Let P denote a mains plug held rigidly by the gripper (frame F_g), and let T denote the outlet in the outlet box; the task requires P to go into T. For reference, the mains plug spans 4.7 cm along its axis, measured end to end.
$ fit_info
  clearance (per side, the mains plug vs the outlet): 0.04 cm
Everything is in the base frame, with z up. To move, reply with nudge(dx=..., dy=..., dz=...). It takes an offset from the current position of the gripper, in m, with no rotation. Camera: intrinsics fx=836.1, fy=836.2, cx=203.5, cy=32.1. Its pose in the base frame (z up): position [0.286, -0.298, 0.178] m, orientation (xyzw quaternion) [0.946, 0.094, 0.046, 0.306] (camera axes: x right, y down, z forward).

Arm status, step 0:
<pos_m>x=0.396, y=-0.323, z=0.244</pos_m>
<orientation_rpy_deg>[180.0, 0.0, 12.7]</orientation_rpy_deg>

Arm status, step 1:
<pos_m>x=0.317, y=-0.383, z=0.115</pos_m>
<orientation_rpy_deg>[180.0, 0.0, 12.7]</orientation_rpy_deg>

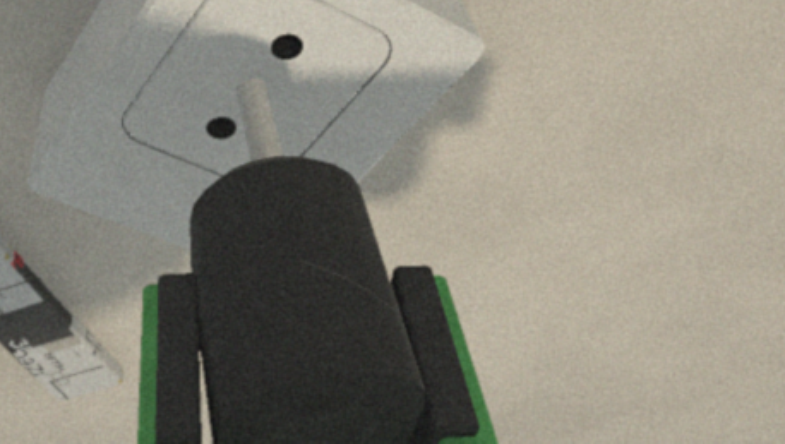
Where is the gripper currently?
x=0.317, y=-0.383, z=0.115
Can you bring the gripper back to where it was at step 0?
nudge(dx=0.079, dy=0.060, dz=0.129)
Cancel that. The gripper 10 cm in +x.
nudge(dx=0.100, dy=0.000, dz=0.000)
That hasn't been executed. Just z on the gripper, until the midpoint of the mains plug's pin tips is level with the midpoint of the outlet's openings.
nudge(dx=0.000, dy=0.000, dz=-0.009)
